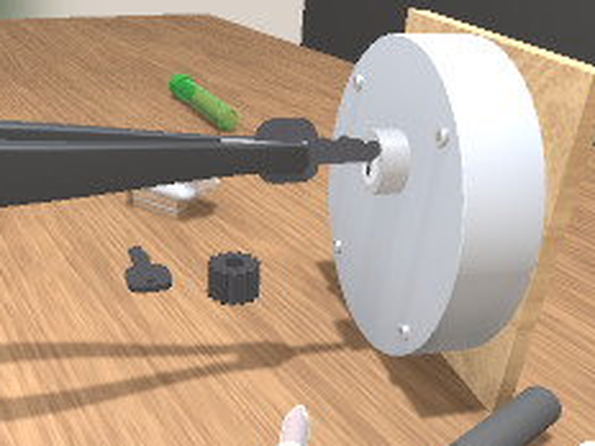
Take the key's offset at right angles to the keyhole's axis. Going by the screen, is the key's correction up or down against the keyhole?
The correction is down on the screen.

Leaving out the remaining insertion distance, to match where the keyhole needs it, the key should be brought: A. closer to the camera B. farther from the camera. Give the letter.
B
